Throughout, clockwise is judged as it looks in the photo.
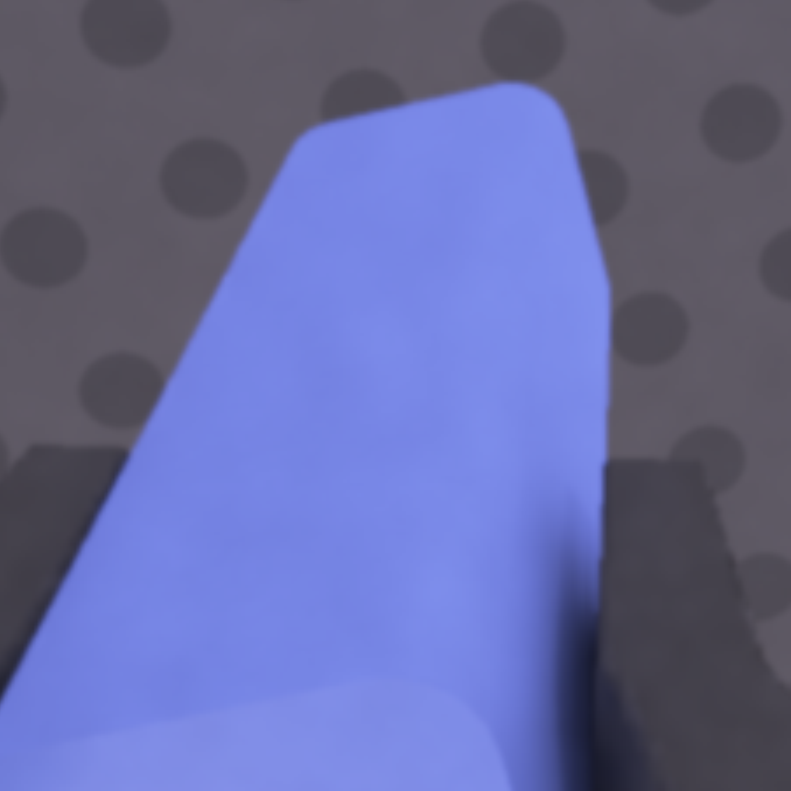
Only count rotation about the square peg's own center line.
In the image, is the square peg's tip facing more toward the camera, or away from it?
Away
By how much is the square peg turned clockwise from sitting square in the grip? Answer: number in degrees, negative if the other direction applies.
-14.7
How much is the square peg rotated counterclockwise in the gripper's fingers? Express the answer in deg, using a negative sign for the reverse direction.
14.7
